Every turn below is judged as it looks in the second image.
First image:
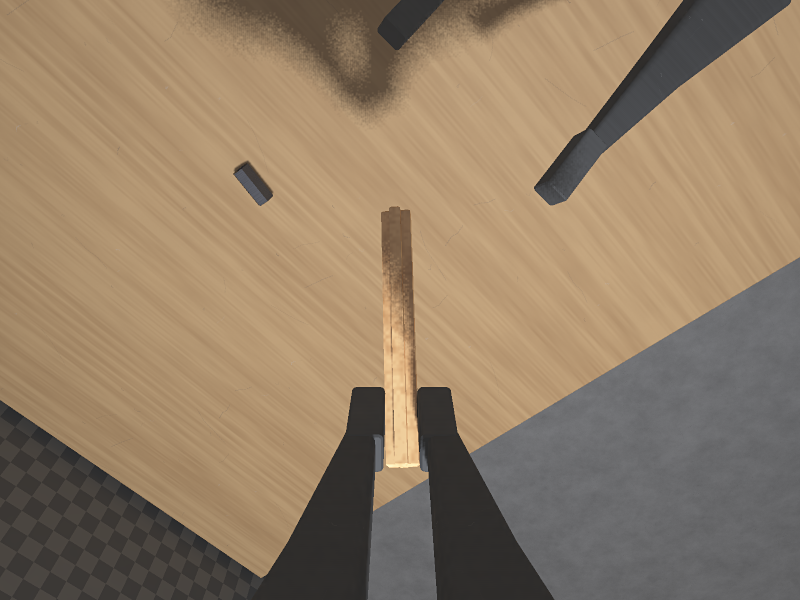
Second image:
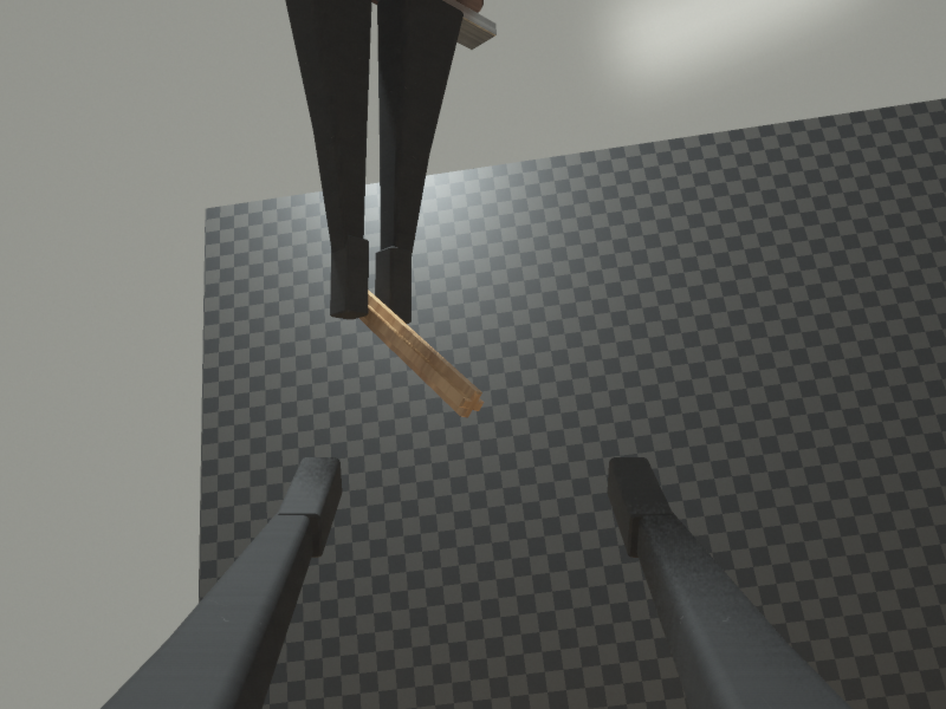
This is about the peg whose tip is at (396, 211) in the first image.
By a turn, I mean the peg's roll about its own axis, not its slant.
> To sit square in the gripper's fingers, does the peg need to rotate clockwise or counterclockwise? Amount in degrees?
counterclockwise, 7°
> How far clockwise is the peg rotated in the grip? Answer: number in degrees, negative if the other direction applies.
7
